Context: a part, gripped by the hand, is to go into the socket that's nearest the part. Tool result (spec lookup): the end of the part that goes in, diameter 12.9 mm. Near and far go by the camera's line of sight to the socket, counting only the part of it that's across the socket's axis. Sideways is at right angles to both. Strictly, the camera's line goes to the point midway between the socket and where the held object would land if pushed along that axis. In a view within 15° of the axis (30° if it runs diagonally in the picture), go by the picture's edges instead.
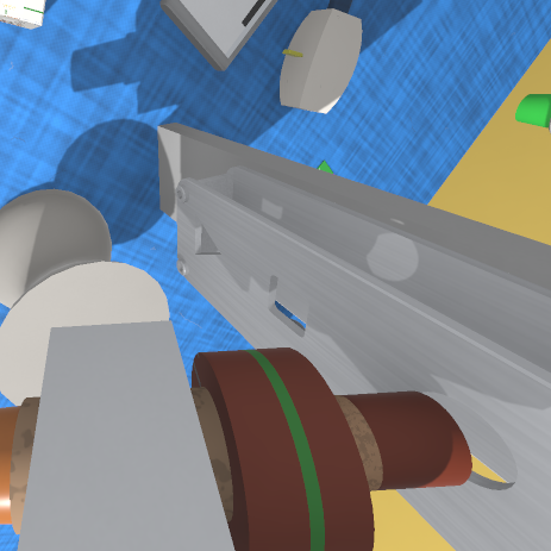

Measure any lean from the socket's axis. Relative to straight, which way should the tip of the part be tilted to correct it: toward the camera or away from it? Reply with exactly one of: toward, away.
away
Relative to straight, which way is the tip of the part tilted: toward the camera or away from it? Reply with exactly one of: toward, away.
toward
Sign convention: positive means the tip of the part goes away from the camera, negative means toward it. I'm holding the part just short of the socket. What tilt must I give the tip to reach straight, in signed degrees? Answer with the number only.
3
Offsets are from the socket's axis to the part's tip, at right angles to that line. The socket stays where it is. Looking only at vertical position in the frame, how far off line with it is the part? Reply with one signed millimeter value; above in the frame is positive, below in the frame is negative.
+2 mm
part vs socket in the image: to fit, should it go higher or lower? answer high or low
low
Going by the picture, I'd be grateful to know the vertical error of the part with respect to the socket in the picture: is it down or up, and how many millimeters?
Up, 2 mm
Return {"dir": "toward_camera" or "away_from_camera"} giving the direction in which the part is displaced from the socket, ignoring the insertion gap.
{"dir": "away_from_camera"}
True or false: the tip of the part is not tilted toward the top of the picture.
True
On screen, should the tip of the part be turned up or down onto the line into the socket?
up
